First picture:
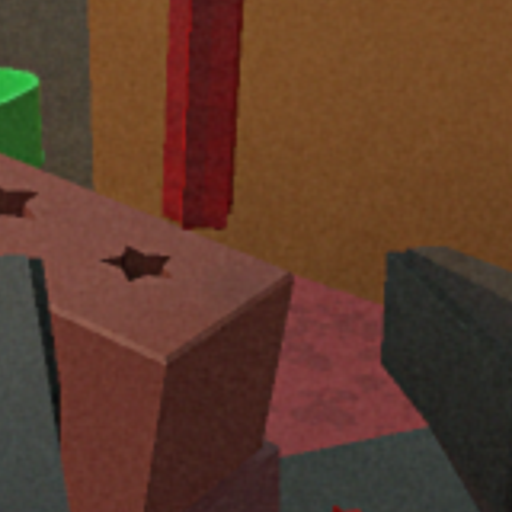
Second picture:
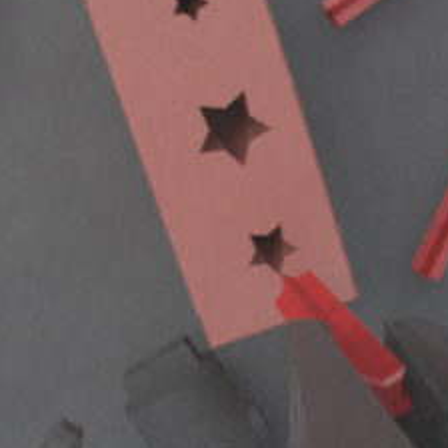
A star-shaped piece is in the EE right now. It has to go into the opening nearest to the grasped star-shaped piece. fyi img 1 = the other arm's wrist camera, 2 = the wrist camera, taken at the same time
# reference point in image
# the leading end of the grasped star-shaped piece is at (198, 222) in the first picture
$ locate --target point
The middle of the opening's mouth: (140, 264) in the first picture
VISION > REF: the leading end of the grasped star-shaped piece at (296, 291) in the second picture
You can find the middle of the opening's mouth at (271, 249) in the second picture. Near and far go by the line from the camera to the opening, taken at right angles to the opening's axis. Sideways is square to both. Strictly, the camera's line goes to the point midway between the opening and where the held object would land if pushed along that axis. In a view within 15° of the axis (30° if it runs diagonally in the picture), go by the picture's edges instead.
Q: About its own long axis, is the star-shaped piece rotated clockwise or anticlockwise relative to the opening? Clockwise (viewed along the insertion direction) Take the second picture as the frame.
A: clockwise
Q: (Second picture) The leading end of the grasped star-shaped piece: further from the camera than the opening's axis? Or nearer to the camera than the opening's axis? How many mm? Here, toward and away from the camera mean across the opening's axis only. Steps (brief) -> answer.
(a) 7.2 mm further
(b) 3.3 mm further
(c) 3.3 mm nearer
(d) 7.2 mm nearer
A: The second picture: tip at (296, 291), opening at (271, 249)
The first picture: tip at (198, 222), opening at (140, 264)
Let g be the gap along the axis, d the offset away from the second picture's camera, and s the offset to the right in the second picture
s ≈ 0.9 mm
In the second picture it looks 9.5 mm out along the axis: 0.31 g + 0.95 d - 0.01 s = 9.5
In the first picture it looks 6.6 mm out along the axis: 0.88 g - 0.19 d + 0.43 s = 6.6
Solving: g = 8.6 mm, d = 7.2 mm
=> a
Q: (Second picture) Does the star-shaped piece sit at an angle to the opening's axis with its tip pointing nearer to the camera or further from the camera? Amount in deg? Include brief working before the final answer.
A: Tip at (296, 291)
50 mm back along its center line: (346, 353)
If it were straight, that would be at (348, 397)
The difference has a component of 38.4 px nearer to the camera
At about 5.97 px/mm, that's 38.4 / 5.97 = 6.4 mm
Its back end leans asin(6.4 / 50) = 7° that way, so its tip points further from the camera
=> 7° further
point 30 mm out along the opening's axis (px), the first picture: (168, 58)
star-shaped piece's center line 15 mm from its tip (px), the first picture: (203, 113)
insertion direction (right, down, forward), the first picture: [-0.08, 0.88, 0.47]
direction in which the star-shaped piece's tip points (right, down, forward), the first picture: [0.00, 0.93, 0.37]
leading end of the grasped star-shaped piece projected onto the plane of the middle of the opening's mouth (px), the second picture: (290, 277)
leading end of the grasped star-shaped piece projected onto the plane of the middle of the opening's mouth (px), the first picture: (189, 278)
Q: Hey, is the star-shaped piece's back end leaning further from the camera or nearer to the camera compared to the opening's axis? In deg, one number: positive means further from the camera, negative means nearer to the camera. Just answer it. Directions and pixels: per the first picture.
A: 6
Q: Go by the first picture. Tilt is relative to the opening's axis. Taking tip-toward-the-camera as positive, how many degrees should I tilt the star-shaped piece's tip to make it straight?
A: -6 degrees
